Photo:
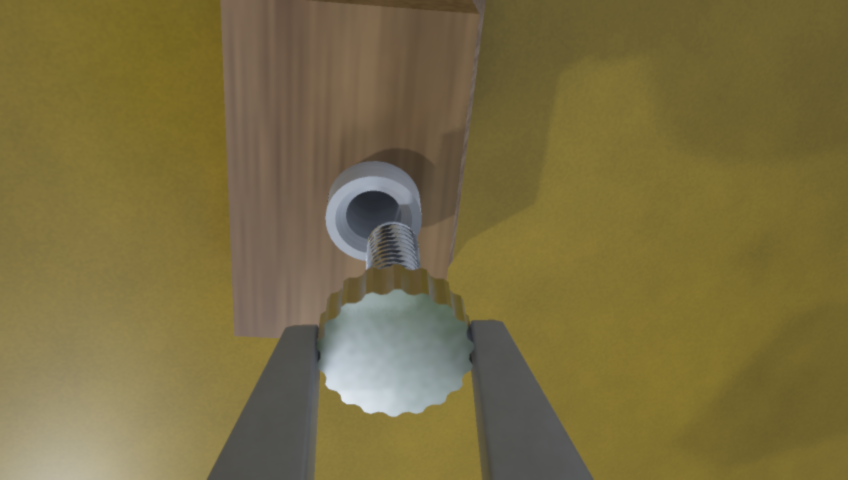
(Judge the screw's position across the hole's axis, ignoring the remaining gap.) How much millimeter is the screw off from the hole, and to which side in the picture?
2.9 mm to the right

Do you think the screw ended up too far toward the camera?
No
